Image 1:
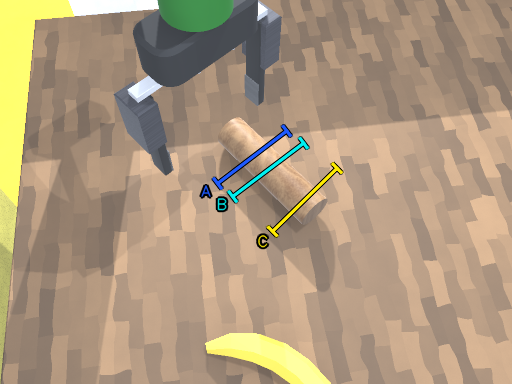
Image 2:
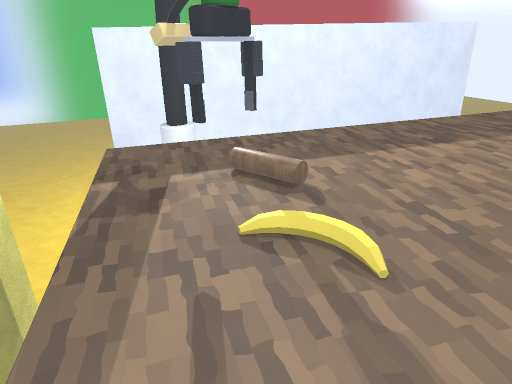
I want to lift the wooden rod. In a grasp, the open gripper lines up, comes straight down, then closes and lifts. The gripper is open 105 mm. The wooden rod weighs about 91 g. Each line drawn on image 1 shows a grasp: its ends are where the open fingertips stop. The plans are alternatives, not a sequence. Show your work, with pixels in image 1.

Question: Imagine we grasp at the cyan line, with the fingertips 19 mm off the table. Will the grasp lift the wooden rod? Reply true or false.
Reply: Open fingertips: (232, 196) and (303, 143)
Way in: clear.
The fingers overlap it by 19 mm from their tips.
Width at the pads: 36 mm
Once gripped, the pads press on it about 5° from head-on.
Weight: about 91 g
Center of mass: (270, 169), 1 mm horizontally from the middle of where it's gripped
The pads can hold that.
Answer: true

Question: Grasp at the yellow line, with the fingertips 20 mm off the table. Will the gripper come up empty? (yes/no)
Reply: Open fingertips: (272, 231) and (337, 168)
Way in: clear.
The fingers overlap it by 17 mm from their tips.
Width at the pads: 37 mm
Once gripped, the pads press on it about 5° from head-on.
Weight: about 91 g
Center of mass: (270, 169), 52 mm horizontally from the middle of where it's gripped
The pads can hold that.
Answer: no
